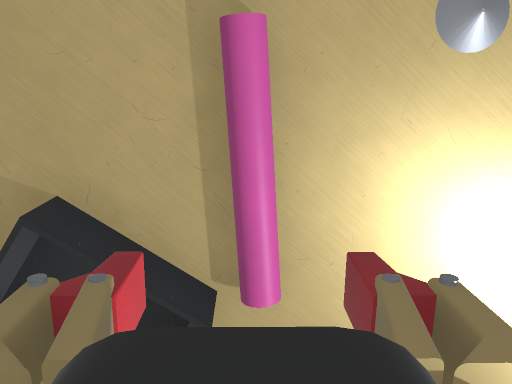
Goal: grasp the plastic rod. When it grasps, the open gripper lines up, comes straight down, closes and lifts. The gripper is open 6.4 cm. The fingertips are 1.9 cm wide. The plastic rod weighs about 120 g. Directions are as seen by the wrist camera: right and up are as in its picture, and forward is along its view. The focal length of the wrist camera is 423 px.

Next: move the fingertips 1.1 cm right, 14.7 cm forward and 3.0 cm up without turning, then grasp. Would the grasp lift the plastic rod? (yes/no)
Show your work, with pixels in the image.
Open fingertips: (218, 189) and (314, 190)
Their height above the table: 2.5 cm
Way in: clear.
The fingers overlap it by 0.5 cm from their tips.
They meet a corner or a slope.
That's too steep for friction to hold.
Answer: no
